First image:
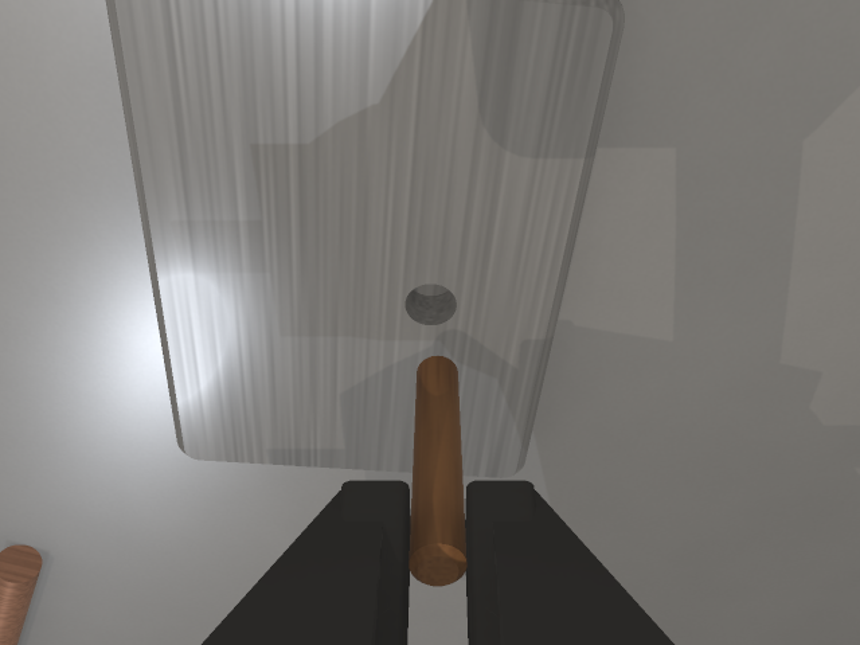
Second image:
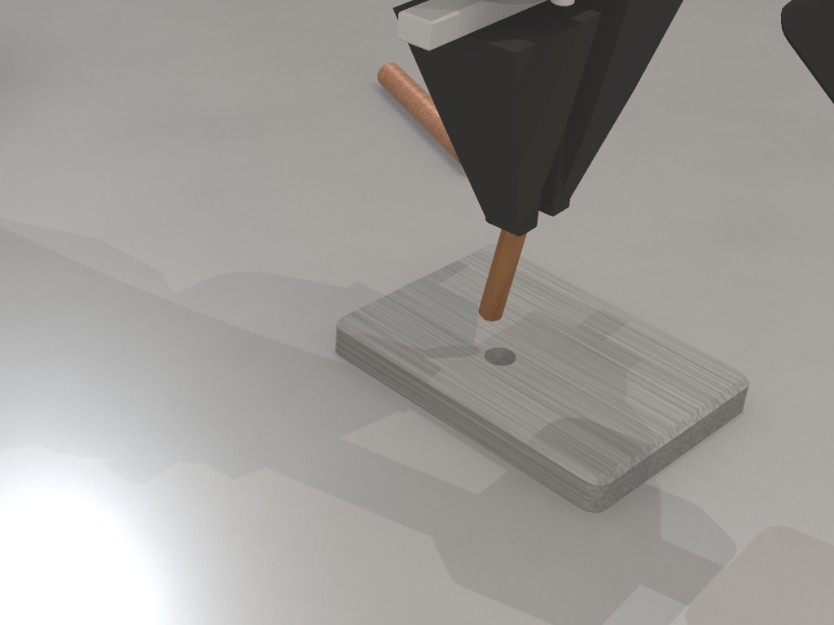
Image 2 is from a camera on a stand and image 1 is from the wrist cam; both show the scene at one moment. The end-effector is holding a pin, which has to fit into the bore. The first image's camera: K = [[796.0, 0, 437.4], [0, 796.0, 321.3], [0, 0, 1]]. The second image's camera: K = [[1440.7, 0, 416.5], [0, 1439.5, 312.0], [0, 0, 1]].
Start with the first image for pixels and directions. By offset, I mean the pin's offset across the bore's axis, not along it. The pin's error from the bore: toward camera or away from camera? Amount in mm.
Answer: Away from camera, 4 mm.
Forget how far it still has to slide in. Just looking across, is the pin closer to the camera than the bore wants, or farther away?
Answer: farther away
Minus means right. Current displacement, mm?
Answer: -1 mm
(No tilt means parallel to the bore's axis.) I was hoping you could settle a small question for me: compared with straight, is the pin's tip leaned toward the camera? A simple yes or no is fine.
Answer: No
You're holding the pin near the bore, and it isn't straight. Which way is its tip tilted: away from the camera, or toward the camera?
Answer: away
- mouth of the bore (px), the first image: (430, 305)
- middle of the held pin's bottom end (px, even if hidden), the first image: (437, 370)
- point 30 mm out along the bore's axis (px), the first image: (429, 445)
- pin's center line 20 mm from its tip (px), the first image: (437, 453)
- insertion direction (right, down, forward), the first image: [0.00, -0.61, 0.79]
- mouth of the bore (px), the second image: (500, 356)
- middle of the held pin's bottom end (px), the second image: (489, 315)
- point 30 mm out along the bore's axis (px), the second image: (512, 255)
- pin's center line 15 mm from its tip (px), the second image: (503, 269)
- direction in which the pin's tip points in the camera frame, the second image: [-0.19, 0.76, 0.62]
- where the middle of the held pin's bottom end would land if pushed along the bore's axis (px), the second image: (485, 351)
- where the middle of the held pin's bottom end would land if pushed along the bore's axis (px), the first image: (437, 324)
